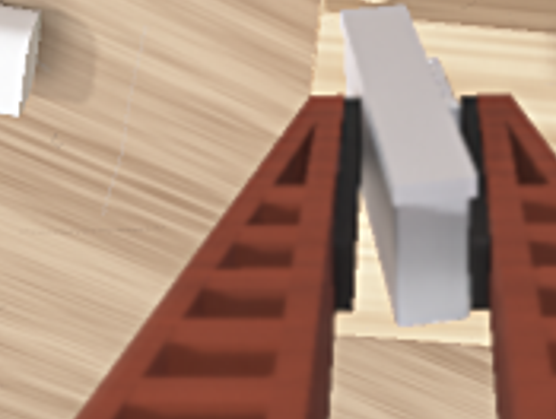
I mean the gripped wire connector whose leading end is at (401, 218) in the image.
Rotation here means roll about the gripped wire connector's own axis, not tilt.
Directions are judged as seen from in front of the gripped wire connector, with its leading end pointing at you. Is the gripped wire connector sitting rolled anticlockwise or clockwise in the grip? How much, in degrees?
10° clockwise
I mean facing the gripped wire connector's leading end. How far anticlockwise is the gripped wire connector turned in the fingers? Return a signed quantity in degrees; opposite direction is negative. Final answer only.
-10
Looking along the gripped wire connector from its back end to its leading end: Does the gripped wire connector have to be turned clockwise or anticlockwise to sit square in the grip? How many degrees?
10° clockwise
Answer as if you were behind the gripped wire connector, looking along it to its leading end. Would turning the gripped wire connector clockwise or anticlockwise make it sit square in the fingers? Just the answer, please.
clockwise
